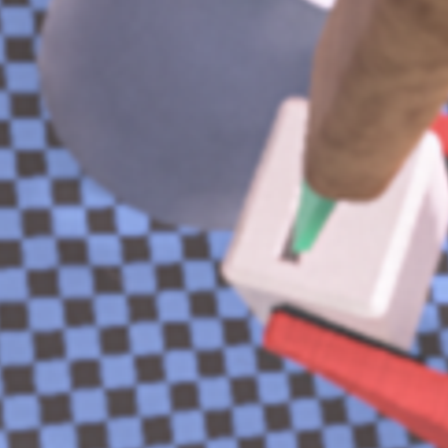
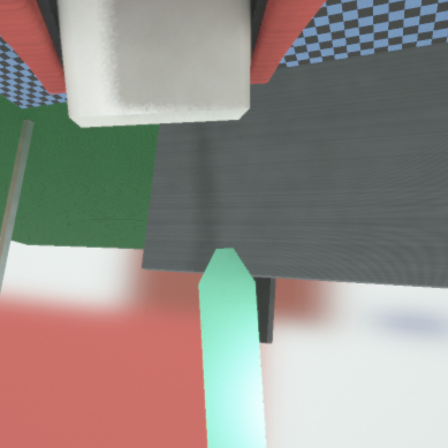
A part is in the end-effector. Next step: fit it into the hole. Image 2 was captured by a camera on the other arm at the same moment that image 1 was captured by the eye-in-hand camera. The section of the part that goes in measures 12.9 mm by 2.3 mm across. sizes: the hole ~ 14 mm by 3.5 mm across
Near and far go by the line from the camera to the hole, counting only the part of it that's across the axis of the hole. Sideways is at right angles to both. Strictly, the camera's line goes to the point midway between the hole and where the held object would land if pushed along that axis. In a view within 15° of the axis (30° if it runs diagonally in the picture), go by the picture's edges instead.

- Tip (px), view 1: (299, 221)
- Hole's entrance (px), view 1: (300, 222)
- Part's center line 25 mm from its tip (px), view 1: (321, 177)
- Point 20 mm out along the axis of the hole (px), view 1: (276, 180)
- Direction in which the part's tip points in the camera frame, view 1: [-0.29, 0.24, 0.93]
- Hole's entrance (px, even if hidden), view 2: (181, 118)
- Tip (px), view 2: (224, 248)
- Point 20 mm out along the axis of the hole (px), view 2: (184, 201)
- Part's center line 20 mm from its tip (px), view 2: (230, 334)
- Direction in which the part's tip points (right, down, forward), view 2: [-0.05, -1.00, 0.05]
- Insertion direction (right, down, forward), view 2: [-0.05, -0.96, -0.28]
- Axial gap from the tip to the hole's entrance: 29.7 mm
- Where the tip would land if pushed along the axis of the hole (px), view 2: (223, 118)
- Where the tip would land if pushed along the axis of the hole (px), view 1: (332, 280)
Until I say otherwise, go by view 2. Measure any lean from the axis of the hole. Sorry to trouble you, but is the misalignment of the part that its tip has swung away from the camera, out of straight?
Yes
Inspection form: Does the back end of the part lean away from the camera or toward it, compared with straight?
The back end leans 18.6° toward the camera.
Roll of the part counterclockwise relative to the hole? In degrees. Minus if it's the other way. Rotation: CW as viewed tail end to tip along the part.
12.3
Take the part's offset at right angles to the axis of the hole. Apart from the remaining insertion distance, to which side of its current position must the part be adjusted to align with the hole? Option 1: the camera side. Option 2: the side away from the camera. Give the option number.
2
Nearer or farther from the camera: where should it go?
farther
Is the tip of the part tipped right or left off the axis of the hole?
Left
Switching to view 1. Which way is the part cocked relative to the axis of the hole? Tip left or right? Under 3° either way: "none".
Left
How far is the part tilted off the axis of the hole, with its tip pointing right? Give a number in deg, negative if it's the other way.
-12.6
